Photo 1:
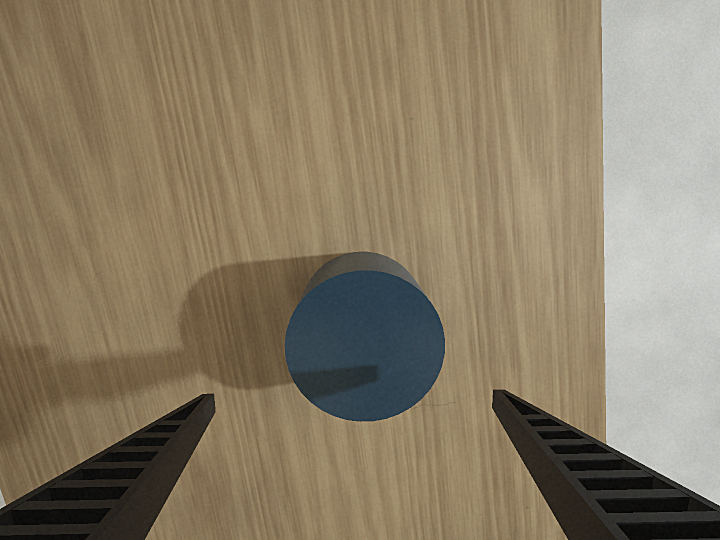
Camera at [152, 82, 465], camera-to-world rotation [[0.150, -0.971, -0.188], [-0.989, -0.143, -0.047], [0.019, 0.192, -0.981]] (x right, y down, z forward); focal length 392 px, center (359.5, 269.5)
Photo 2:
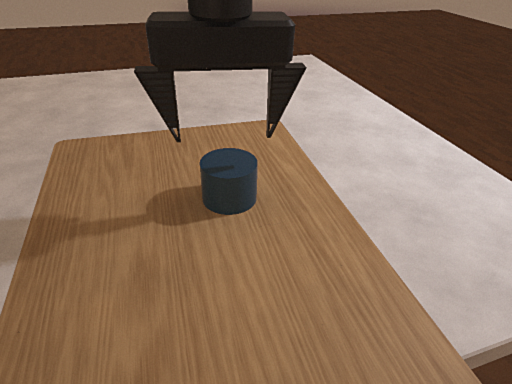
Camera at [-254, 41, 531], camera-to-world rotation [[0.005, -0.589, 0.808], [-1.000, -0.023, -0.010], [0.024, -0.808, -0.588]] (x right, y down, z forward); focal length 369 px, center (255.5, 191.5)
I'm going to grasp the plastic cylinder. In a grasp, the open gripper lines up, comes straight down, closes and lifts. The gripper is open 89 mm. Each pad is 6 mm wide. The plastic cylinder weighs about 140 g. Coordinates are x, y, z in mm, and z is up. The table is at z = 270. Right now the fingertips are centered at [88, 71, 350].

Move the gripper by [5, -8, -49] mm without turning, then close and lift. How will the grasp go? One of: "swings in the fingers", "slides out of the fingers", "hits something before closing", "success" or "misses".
success

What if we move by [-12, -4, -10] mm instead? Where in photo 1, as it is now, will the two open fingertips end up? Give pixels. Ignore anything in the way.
[233, 421] and [486, 417]

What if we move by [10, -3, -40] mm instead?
[257, 330] and [471, 328]

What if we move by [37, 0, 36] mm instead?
[169, 333] and [589, 328]

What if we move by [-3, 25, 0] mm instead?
[135, 401] and [415, 397]
